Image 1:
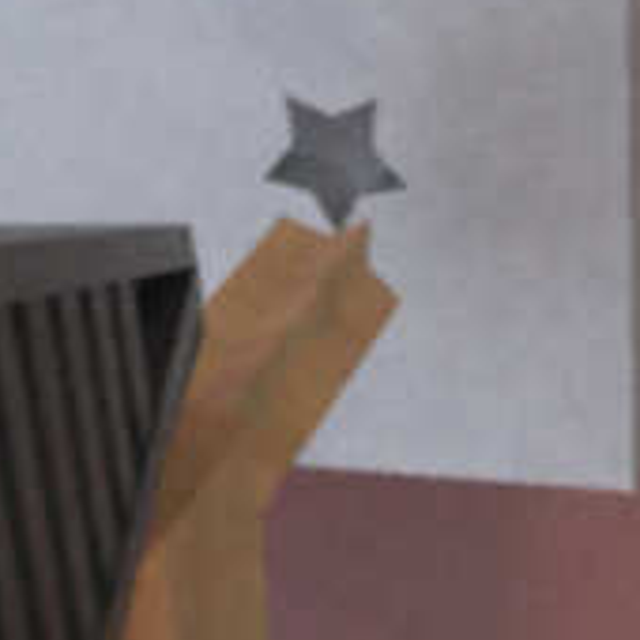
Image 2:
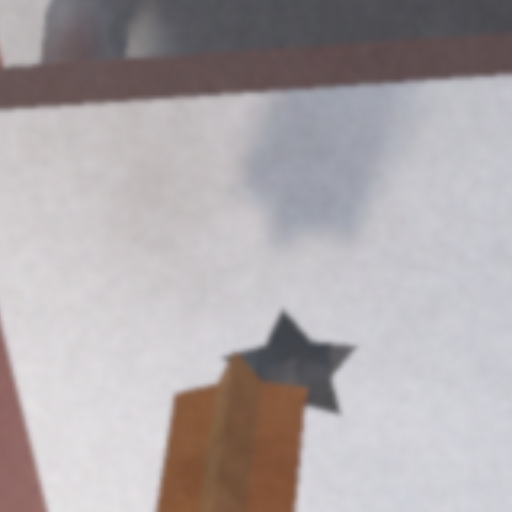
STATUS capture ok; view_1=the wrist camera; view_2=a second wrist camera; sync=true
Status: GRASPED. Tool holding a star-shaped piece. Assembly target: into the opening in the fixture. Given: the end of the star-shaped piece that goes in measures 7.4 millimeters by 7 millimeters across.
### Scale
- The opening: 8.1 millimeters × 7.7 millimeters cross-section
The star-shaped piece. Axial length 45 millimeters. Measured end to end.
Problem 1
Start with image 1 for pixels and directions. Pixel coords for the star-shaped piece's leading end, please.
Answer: (329, 275)

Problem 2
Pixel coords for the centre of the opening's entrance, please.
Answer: (333, 159)

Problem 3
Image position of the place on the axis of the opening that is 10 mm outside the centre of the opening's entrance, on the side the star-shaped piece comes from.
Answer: (270, 215)

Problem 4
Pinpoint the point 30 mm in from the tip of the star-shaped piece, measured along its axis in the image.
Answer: (156, 504)

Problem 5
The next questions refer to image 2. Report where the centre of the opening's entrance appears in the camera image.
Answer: (292, 370)

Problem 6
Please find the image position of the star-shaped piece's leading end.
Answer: (243, 408)

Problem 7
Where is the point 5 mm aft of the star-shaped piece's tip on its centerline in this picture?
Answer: (237, 459)

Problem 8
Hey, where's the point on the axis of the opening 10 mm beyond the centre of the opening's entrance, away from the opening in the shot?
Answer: (296, 465)

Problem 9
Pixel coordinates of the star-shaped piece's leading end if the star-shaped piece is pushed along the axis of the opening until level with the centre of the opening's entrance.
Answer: (242, 325)

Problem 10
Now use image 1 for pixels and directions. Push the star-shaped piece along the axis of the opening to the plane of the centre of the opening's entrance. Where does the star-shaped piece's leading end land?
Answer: (382, 223)

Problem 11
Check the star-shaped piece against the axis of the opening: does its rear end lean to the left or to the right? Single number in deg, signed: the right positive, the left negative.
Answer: +5

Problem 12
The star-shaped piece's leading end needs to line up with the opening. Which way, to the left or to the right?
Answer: left

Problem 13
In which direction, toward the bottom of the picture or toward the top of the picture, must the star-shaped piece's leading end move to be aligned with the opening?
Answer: up

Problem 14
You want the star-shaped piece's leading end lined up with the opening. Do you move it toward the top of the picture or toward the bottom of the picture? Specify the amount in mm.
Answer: up, 3 mm
